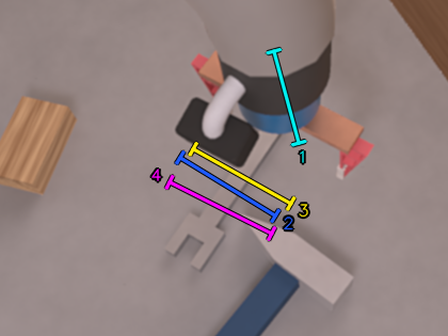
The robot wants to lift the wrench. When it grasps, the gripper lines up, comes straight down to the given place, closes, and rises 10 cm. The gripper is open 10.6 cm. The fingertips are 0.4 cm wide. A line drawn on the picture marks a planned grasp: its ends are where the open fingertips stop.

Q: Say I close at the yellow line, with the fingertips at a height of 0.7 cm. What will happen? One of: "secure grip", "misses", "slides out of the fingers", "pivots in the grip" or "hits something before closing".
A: secure grip
